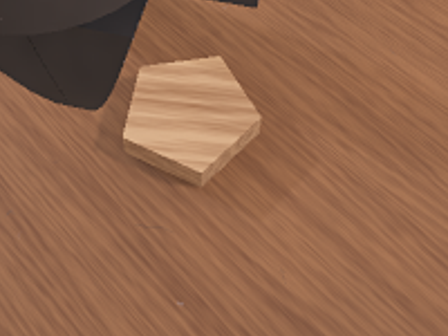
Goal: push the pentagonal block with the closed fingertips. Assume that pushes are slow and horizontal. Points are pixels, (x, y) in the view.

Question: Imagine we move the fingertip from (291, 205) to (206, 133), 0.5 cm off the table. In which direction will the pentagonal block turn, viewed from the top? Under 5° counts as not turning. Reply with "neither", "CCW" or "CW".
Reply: neither
